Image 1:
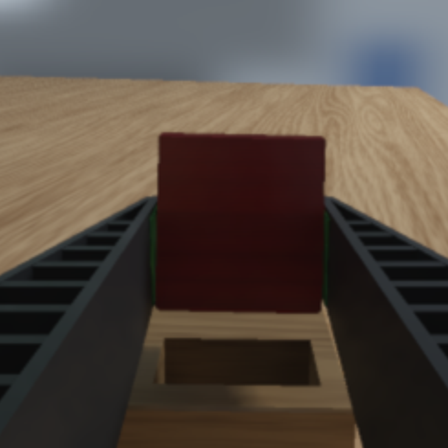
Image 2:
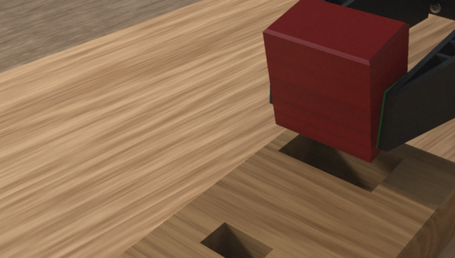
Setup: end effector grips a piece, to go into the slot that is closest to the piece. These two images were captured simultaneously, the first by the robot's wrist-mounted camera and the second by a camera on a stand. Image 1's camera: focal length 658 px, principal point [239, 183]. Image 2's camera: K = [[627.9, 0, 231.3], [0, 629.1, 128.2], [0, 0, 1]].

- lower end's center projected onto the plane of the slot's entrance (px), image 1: [237, 356]
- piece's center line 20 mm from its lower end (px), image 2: [336, 72]
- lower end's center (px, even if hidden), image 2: [339, 124]

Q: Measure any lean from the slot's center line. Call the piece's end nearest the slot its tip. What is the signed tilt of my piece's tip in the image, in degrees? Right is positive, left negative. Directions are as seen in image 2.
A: 5°

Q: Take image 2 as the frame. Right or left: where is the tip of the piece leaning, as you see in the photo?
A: right
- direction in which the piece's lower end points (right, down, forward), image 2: [0.15, 0.74, 0.66]

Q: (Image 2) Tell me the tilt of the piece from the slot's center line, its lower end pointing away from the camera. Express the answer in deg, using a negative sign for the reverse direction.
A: 9

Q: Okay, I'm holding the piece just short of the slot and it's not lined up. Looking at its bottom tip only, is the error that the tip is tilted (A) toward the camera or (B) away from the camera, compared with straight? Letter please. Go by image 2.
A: B
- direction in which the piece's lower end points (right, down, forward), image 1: [-0.02, 1.00, 0.03]
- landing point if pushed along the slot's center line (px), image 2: [336, 157]
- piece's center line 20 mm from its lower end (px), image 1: [240, 209]
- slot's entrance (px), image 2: [340, 154]
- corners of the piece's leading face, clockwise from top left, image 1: [169, 292], [307, 295], [316, 314], [159, 311]

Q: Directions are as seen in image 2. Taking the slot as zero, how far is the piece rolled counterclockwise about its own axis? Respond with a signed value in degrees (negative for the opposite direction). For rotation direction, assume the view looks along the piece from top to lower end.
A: 0

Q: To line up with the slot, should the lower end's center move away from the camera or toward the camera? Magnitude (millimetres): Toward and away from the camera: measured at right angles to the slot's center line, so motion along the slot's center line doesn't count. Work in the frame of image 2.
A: 1.7 mm away

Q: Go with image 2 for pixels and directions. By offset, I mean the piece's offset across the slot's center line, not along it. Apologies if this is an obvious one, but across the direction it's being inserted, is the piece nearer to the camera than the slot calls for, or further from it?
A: nearer
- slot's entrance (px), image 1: [237, 360]
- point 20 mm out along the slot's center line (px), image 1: [238, 272]
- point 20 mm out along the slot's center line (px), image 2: [344, 100]
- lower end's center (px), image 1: [238, 302]
